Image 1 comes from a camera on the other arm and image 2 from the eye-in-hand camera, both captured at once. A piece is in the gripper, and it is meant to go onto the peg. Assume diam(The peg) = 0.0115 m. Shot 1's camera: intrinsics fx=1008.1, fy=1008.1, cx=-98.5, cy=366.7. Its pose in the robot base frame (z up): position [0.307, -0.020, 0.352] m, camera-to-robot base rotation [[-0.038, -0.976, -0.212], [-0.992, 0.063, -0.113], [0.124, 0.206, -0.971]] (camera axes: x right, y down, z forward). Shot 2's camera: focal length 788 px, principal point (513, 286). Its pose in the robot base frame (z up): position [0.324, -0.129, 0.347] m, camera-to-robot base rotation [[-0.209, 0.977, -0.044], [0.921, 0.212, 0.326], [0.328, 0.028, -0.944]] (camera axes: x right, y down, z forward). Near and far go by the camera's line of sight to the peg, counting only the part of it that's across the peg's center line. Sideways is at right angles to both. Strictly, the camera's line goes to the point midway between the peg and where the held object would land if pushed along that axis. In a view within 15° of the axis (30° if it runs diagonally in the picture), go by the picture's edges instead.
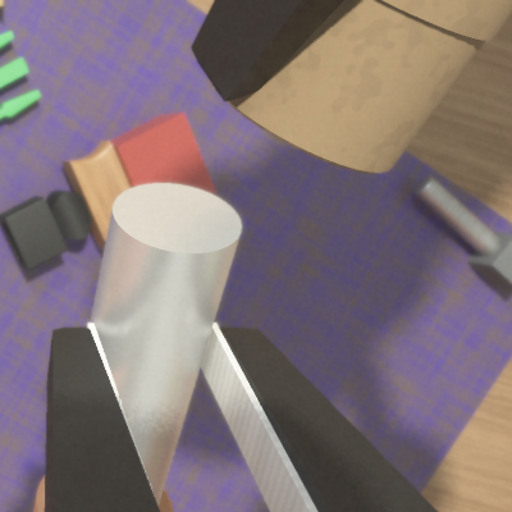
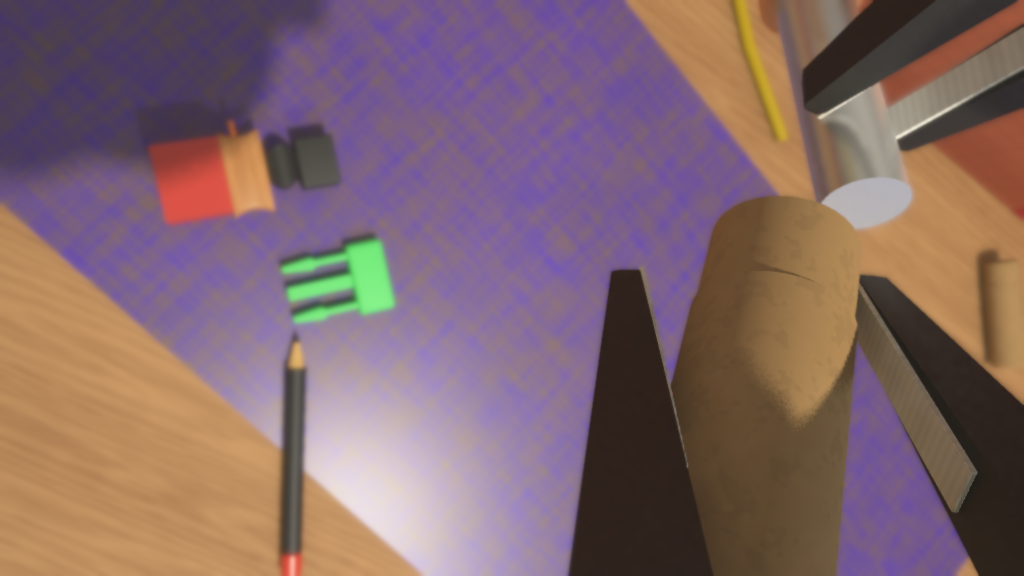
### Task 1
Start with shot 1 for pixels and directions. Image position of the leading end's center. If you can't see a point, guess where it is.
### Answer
(298, 118)
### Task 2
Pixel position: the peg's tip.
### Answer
(176, 216)
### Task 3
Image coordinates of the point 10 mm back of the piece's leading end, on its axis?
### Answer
(366, 13)
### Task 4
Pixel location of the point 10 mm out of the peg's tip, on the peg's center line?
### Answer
(201, 115)
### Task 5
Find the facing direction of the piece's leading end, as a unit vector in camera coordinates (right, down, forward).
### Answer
[-0.34, 0.74, 0.58]
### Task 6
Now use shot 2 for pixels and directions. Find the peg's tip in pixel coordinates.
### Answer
(864, 204)
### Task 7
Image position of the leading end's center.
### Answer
(783, 246)
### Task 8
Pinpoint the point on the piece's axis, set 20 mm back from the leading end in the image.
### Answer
(761, 376)
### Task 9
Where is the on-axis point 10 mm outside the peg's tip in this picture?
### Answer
(881, 269)
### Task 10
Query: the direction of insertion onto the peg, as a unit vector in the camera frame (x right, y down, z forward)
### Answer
[0.02, -0.86, 0.51]
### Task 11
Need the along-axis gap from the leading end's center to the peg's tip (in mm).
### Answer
7.1
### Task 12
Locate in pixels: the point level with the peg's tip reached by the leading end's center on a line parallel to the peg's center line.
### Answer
(775, 200)
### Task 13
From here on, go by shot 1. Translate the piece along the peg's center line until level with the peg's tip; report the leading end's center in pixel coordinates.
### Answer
(276, 187)
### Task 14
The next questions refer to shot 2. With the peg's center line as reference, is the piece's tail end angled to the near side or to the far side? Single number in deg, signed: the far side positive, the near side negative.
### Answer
-14
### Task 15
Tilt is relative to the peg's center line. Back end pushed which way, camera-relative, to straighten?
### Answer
Away from the camera.
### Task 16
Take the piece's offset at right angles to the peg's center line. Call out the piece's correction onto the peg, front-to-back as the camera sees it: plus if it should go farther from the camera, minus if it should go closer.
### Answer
+5.6 mm
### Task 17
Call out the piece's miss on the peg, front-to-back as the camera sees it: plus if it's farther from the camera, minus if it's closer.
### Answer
-5.6 mm
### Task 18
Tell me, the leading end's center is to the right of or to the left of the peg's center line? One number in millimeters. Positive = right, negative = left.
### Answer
-10.4
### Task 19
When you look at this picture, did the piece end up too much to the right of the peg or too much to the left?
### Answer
left
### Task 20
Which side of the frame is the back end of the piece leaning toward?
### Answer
Left
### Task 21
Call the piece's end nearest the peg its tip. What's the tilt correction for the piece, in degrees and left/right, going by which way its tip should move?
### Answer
13° left
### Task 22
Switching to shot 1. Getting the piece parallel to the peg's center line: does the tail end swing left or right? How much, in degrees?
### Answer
16° left
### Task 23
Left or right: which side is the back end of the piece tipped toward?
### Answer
Right
